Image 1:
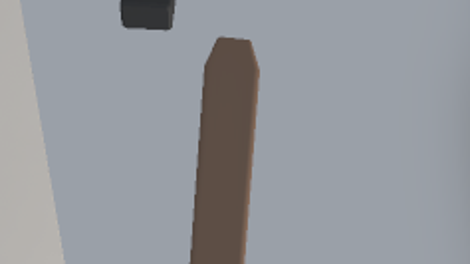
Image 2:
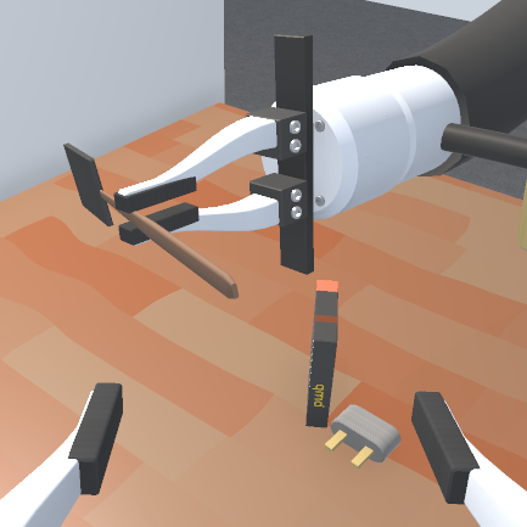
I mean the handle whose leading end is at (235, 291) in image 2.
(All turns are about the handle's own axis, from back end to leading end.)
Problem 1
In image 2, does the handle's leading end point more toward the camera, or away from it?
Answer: toward

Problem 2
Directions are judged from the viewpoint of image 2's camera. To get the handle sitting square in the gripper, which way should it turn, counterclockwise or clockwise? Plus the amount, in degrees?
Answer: clockwise, 8°
